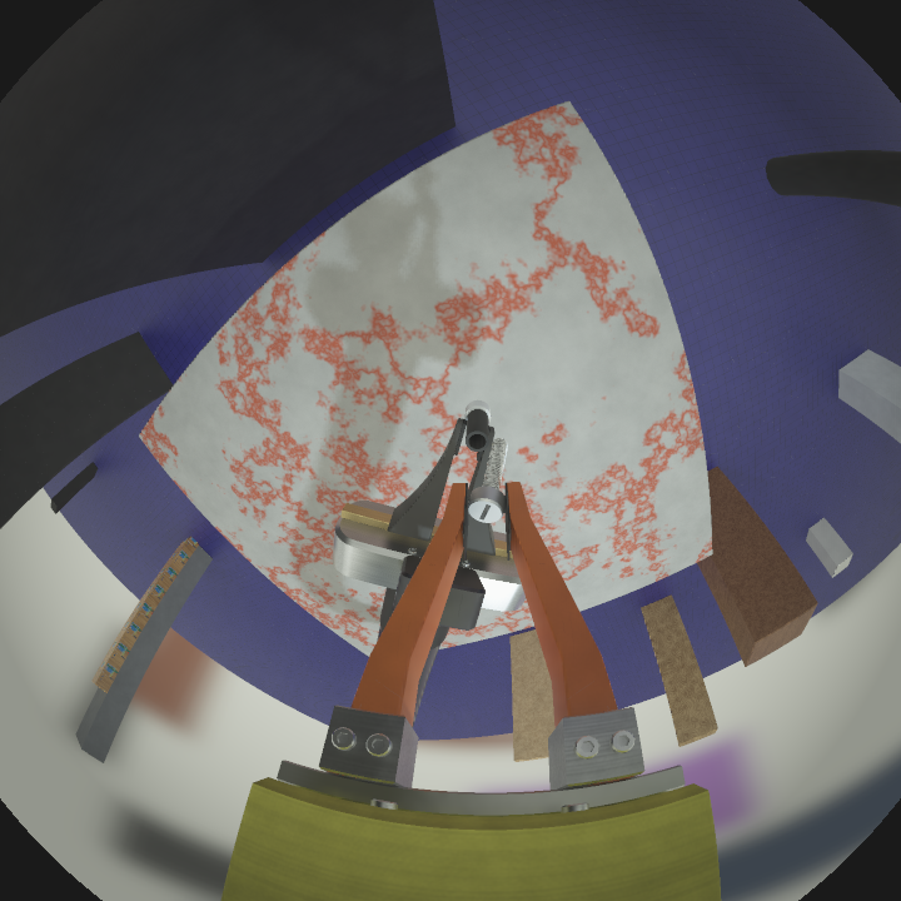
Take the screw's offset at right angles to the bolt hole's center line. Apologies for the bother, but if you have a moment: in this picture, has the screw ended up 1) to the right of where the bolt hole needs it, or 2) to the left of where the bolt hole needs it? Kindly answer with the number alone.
1

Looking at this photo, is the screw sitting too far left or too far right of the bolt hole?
It's sitting too far right.

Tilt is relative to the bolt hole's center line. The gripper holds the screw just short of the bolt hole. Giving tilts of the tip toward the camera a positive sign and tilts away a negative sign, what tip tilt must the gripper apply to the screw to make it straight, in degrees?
-9°

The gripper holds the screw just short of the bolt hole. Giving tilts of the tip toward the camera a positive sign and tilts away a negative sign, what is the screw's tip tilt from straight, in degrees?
+9°

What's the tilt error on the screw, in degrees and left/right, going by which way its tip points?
10° right

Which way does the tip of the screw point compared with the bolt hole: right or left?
Right

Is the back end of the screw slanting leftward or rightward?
It slants leftward.
